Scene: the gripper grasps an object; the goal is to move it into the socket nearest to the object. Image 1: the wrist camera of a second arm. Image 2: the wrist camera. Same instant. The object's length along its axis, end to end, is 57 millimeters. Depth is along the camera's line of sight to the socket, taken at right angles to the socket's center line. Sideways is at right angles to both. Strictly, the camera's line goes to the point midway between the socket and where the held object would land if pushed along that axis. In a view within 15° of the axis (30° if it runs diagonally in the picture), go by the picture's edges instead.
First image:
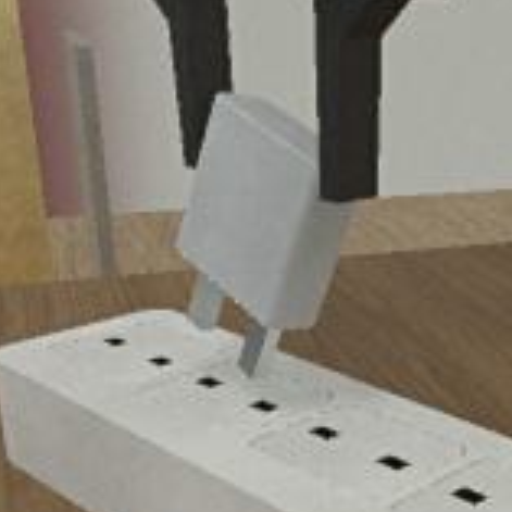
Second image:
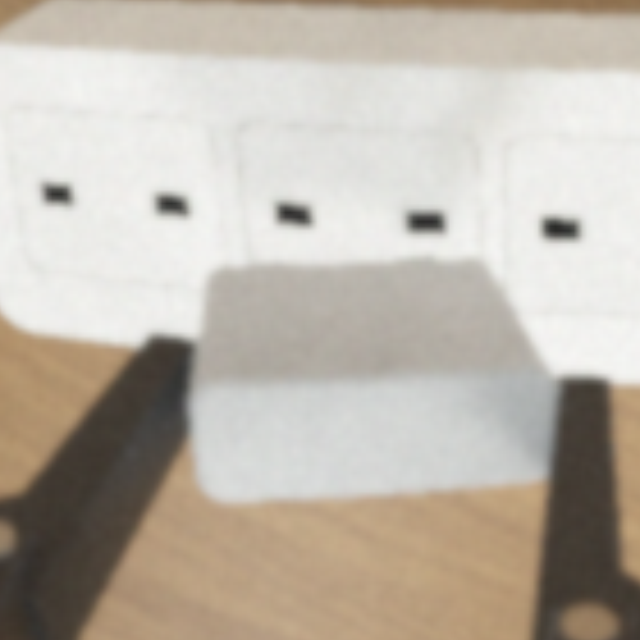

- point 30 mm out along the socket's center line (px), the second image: (312, 313)
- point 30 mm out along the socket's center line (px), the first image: (228, 277)
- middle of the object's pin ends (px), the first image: (224, 348)

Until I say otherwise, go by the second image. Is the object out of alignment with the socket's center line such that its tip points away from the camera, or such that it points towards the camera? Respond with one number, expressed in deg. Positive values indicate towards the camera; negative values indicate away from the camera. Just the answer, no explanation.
-17

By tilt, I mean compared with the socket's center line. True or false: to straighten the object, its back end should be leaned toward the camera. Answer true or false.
false
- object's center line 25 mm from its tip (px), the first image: (252, 257)
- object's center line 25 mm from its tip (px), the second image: (354, 330)

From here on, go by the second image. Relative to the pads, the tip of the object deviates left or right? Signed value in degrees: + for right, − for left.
-17
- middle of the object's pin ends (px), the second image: (341, 269)
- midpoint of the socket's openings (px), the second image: (359, 219)
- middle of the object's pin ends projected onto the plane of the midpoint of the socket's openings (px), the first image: (228, 396)
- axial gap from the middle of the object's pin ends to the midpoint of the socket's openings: 12.6 mm
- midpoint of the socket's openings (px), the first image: (236, 394)
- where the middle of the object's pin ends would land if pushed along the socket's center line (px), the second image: (359, 232)

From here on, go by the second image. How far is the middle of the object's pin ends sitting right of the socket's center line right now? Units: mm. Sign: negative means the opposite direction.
1.0

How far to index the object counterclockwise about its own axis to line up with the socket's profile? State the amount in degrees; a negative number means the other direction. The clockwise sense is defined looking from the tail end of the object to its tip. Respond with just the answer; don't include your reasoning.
1

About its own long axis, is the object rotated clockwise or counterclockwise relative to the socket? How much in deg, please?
clockwise, 1°
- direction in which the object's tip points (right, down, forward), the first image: [-0.36, 0.85, 0.39]

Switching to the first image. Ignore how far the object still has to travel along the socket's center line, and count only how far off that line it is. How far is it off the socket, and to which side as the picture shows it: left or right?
2.0 mm to the left

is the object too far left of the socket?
yes
